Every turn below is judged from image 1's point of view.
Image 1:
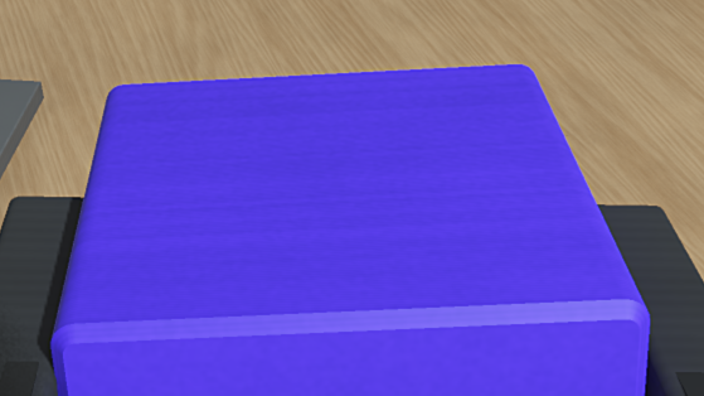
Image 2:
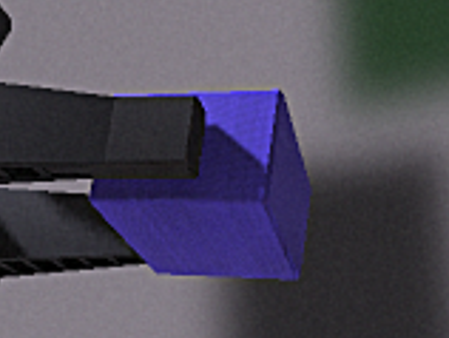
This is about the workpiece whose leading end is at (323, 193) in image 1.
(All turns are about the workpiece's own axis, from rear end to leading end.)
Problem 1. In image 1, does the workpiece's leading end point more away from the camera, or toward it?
Away

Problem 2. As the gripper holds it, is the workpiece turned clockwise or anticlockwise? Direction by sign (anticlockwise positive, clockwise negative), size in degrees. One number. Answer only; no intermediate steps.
4
